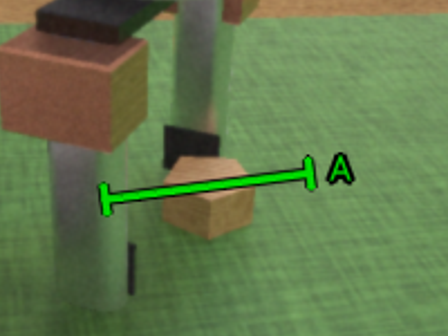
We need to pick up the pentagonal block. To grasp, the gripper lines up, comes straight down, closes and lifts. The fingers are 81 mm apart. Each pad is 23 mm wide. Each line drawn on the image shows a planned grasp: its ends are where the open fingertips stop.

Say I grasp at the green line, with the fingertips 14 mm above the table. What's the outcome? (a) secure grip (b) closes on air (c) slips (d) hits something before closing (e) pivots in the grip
a
